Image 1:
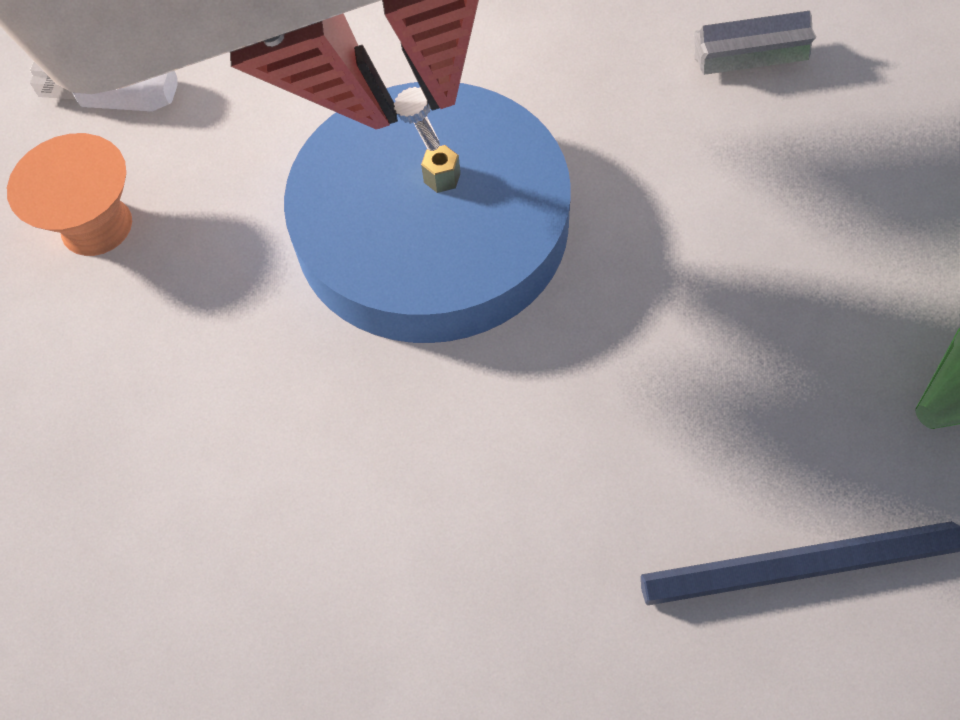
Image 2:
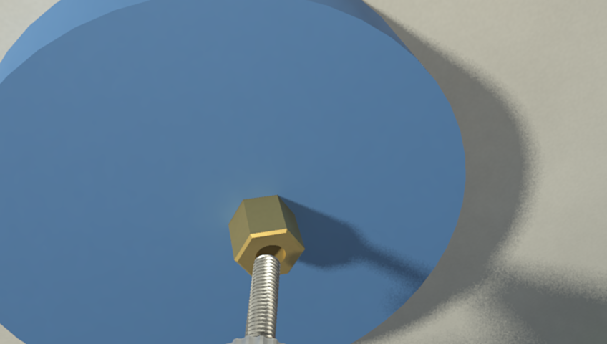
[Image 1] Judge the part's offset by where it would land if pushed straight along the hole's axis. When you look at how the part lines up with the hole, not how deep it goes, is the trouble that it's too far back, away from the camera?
Yes

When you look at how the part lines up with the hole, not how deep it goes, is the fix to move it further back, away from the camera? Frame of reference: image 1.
No

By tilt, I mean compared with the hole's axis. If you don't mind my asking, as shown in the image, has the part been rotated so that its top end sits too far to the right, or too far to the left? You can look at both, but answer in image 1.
Its top end sits 13° too far to the left.

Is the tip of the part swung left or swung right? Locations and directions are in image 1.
It's swung right.

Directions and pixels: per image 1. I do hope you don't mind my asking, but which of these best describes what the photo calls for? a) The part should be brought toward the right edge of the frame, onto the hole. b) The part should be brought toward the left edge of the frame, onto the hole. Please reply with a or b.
a
